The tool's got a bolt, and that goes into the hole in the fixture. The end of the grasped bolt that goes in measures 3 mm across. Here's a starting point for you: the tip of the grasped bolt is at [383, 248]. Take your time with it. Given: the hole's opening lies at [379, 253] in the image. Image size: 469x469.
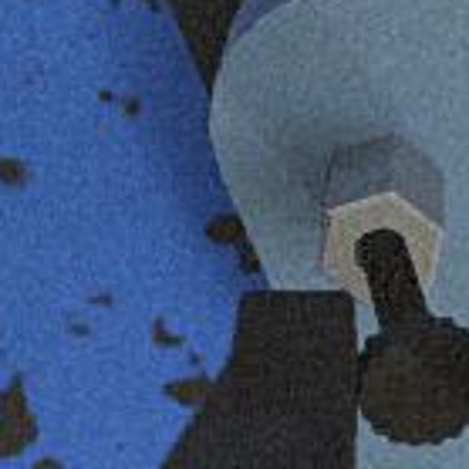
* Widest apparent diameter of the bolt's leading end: 49 px
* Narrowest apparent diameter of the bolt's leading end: 42 px
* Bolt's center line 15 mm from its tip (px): [421, 379]
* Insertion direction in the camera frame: [0.00, -0.47, 0.88]
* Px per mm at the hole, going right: 14.5
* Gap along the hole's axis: 10.3 mm
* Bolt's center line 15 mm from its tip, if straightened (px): [377, 381]
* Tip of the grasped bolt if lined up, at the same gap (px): [375, 330]
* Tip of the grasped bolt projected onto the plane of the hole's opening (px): [386, 175]

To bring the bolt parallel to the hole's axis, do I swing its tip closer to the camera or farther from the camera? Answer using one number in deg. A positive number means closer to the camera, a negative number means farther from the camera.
0

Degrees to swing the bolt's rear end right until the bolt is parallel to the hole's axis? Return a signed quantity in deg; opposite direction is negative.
-9

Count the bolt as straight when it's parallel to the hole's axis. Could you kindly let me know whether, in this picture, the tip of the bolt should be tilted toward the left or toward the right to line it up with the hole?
The tip should be tilted toward the right.

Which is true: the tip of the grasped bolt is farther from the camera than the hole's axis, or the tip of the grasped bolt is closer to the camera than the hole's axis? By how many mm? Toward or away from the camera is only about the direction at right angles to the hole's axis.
Closer, 6.0 mm

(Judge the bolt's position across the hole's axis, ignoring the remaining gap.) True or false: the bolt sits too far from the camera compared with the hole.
False
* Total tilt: 9°
